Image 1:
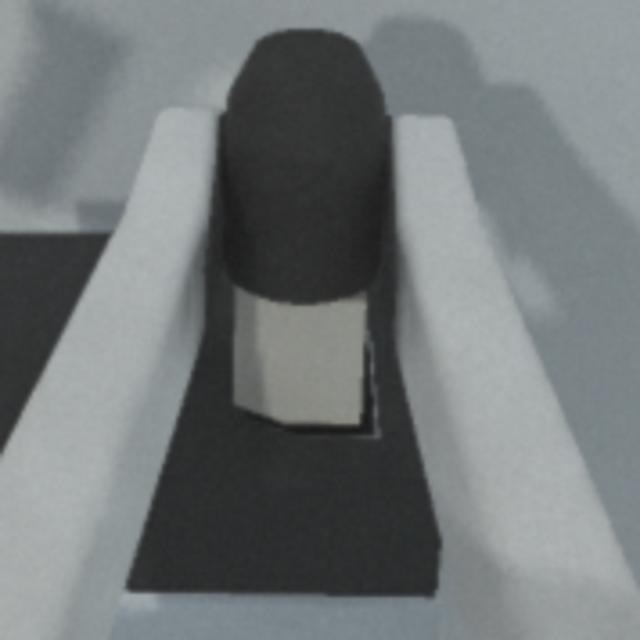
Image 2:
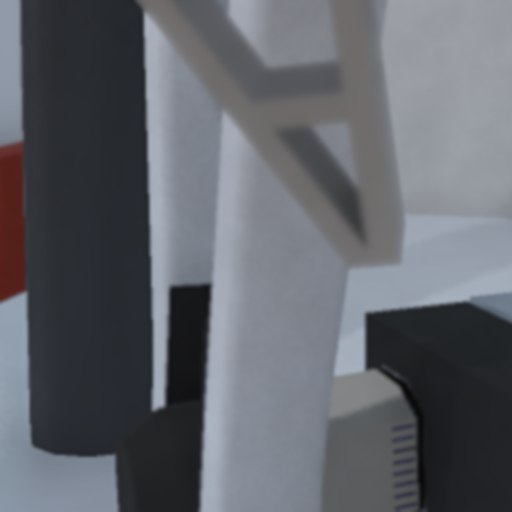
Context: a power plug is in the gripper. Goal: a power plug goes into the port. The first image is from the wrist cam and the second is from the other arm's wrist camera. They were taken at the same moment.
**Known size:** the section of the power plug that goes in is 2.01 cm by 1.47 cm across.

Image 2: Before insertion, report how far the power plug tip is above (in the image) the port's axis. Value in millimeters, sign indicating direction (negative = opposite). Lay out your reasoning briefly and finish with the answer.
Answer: Leading end at [398, 447], port at [404, 446]
Gap along the axis ≈ 1.6 mm
Pushed straight in, it lands at [407, 445]
Its miss has a component of 0.3 px up in the image
Scale that way ≈ 6.78 px/mm
Offset = 0.3 / 6.78 = 0.0 mm
Answer: 0.0
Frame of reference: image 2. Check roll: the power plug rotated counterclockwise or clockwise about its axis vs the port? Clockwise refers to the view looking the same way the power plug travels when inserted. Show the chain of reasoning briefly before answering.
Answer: Across its leading end, its midline runs from [395, 383] to [400, 510]
Matched to the port, that would run from [395, 382] to [401, 510]
So it's rolled about 2° clockwise
Answer: clockwise
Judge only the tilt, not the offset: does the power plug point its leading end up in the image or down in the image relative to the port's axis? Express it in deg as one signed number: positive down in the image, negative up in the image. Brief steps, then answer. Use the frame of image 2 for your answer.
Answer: Leading end at [398, 447]
30 mm back along its center line: [206, 485]
If it were straight, that would be at [206, 476]
The difference has a component of 8.3 px down in the image
At about 7.23 px/mm, that's 8.3 / 7.23 = 1.1 mm
Its rear end leans asin(1.1 / 30) = 2° that way, so its leading end points up in the image
Answer: -2
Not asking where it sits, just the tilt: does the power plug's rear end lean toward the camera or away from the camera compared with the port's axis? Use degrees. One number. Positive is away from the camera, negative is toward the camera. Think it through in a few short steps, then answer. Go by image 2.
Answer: If it were straight, the power plug would be seen about 68° from end-on
It's seen about 69° from end-on
Its rear end leans 69 - 68 = 1° away from the camera, so its leading end points toward the camera
Answer: +1
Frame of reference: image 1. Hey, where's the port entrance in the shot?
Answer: [309, 381]
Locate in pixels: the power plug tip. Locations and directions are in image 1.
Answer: [297, 373]
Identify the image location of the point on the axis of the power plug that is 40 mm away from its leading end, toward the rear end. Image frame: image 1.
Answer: [306, 72]
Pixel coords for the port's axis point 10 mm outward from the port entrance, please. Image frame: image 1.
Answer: [311, 314]
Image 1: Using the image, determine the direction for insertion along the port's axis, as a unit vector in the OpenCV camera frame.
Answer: [0.00, 0.85, 0.53]
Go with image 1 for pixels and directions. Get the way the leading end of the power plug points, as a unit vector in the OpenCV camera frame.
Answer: [0.00, 0.87, 0.50]
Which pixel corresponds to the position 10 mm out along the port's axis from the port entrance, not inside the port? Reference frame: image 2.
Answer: [343, 455]
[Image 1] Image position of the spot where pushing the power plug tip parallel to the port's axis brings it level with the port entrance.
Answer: [297, 384]
